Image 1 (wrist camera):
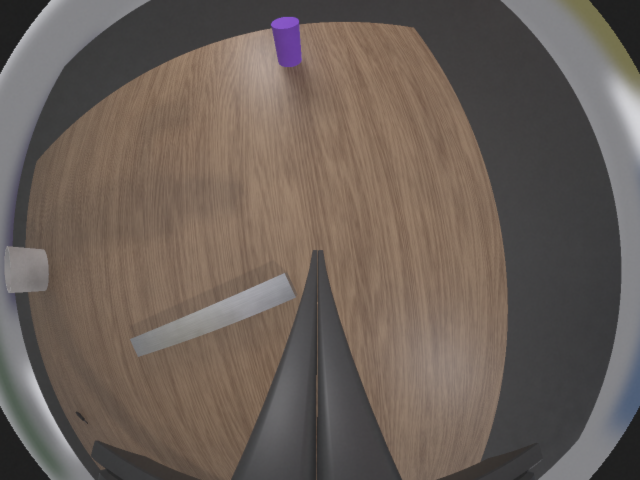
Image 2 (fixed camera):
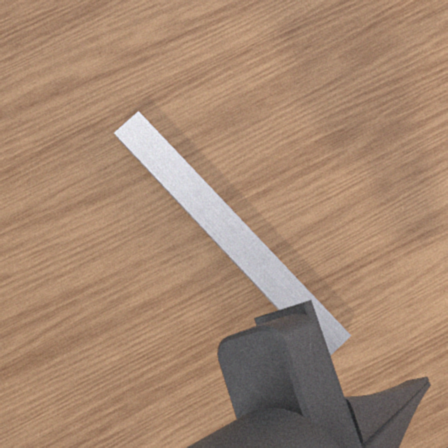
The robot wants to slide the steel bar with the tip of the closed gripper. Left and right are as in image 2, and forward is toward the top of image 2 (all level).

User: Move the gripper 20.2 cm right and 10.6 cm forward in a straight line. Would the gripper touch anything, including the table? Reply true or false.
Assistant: false
